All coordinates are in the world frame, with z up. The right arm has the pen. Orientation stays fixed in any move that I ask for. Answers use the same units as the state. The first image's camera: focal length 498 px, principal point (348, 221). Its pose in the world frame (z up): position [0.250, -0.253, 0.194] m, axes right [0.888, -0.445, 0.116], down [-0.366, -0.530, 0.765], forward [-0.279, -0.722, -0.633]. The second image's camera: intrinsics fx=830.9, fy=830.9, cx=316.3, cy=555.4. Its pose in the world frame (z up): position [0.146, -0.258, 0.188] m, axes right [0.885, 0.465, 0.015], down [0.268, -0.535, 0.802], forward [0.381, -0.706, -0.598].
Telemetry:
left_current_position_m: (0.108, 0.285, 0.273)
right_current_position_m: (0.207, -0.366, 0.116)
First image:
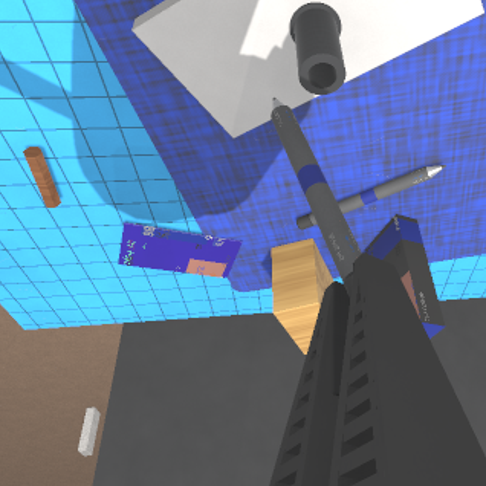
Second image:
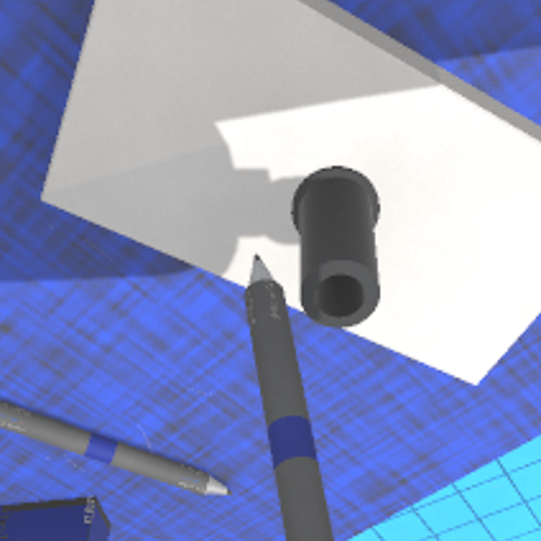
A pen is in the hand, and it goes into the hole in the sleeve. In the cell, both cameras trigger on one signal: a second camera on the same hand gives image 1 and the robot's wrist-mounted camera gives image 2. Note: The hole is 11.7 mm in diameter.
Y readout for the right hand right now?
-0.366 m

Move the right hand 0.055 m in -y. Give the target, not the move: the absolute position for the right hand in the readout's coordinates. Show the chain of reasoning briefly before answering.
Now at (0.207, -0.366, 0.116)
Move by (0.000, -0.055, 0.000)
x: 0.207 + 0.000 = 0.207
y: -0.366 - 0.055 = -0.421
z: 0.116 + 0.000 = 0.116
=> (0.207, -0.421, 0.116)

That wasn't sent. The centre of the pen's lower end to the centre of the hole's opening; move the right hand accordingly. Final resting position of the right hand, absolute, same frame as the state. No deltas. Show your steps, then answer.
Now at (0.207, -0.366, 0.116)
Move by (0.022, -0.001, 0.000)
x: 0.207 + 0.022 = 0.229
y: -0.366 - 0.001 = -0.367
z: 0.116 + 0.000 = 0.116
=> (0.229, -0.367, 0.116)
